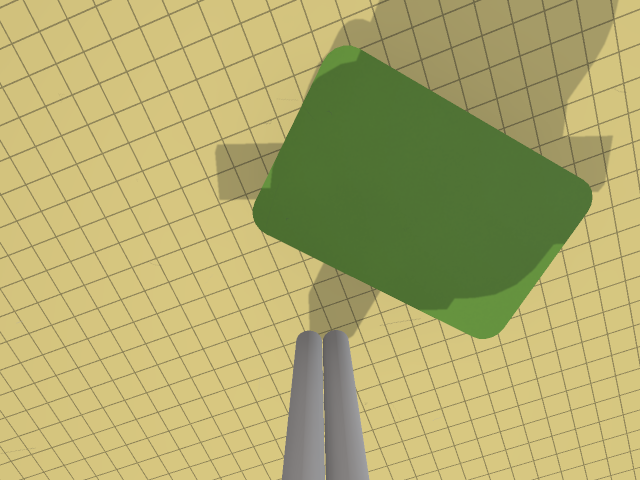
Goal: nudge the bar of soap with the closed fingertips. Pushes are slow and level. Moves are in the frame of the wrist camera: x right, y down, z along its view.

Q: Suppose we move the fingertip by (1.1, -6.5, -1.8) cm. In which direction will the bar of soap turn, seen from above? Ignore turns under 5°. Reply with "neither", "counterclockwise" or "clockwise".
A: clockwise

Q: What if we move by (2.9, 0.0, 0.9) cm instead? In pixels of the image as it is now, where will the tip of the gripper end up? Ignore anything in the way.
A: (401, 350)

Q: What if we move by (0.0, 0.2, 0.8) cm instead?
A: (323, 357)
